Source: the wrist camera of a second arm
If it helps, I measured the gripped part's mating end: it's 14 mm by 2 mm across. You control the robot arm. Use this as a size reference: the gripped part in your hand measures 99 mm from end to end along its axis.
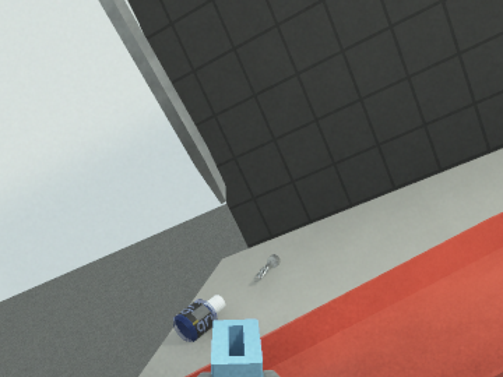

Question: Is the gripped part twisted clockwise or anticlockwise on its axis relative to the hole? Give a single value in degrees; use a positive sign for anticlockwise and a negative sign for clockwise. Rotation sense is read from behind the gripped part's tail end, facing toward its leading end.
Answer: 0
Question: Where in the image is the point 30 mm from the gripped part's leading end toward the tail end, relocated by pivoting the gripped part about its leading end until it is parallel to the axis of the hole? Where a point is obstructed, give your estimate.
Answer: [216, 14]
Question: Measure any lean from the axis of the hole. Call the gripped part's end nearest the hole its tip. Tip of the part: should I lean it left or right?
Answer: Left.
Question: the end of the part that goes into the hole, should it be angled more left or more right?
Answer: left
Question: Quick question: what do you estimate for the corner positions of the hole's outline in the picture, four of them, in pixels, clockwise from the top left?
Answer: [228, 325], [243, 325], [244, 355], [228, 356]
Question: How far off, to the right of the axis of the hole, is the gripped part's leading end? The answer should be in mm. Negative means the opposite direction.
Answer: -1.5
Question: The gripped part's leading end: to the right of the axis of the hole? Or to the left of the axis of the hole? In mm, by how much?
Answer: left, 1.5 mm
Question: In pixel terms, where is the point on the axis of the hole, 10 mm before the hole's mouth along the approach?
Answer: [234, 294]
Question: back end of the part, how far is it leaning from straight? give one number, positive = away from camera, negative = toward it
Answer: -5°
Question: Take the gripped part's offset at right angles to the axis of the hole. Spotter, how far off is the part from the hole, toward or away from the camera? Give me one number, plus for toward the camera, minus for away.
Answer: -1.8 mm
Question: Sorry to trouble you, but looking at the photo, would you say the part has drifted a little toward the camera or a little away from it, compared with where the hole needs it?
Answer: away
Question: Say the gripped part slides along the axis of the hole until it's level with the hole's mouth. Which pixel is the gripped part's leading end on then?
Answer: [228, 336]
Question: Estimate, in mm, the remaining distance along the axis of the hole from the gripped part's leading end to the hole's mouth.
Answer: 29.4 mm
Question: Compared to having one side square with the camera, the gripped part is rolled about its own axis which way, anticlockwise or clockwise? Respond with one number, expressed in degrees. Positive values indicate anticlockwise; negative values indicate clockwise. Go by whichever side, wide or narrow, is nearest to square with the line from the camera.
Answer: -7
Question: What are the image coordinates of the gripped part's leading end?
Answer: [223, 194]
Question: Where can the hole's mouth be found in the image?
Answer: [236, 339]
